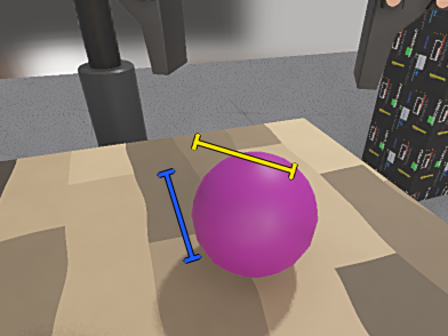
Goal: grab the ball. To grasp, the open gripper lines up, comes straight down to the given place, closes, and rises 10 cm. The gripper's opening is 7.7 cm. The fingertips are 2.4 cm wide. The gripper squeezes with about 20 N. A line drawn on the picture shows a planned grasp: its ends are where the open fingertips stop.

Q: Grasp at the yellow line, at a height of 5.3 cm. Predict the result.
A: A finger hits the ball on the way in.
